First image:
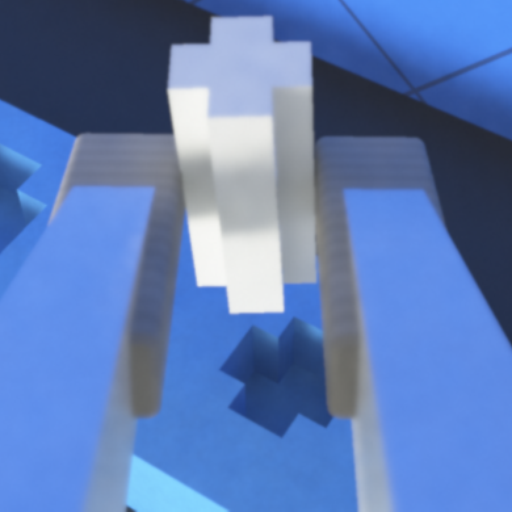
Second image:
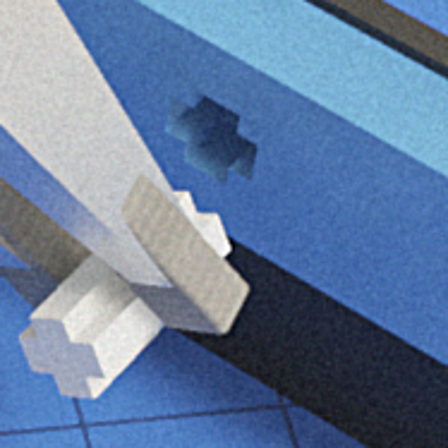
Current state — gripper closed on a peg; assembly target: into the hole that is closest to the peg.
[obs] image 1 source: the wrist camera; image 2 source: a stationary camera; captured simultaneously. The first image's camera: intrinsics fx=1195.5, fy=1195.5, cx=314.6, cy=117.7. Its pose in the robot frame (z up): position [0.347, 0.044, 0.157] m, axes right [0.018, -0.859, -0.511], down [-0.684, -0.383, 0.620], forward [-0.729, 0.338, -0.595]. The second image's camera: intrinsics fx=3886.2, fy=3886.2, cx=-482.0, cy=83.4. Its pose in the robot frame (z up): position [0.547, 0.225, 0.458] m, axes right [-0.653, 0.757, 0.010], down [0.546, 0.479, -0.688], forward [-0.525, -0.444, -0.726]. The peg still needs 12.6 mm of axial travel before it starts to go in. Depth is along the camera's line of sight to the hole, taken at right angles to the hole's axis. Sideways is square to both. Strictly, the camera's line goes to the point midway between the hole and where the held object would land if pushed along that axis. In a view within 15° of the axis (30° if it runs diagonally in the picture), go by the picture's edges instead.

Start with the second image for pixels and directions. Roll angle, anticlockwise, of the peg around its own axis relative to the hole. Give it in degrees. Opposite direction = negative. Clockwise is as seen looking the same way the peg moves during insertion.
32

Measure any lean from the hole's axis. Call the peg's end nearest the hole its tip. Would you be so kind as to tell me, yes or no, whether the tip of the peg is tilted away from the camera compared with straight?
Yes

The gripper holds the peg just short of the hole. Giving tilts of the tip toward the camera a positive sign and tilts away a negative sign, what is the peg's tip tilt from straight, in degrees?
-2°

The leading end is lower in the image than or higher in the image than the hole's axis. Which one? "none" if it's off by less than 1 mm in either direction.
Lower

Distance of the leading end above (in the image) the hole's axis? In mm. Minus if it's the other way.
-5.8
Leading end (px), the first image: (257, 262)
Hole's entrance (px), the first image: (288, 374)
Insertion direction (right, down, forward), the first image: [-0.02, 0.68, 0.73]
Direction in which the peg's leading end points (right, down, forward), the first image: [0.01, 0.68, 0.74]
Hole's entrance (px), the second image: (211, 138)
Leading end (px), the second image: (186, 229)
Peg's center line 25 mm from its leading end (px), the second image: (73, 346)
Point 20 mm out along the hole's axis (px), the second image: (119, 228)
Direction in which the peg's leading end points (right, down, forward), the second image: [0.64, -0.54, 0.55]
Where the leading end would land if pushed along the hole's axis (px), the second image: (243, 172)
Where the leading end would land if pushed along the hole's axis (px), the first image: (259, 333)

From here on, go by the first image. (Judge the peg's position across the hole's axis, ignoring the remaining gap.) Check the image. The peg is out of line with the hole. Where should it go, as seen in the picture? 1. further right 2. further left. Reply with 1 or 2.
1

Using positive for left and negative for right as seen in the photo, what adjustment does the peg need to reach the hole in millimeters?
-2.9 mm
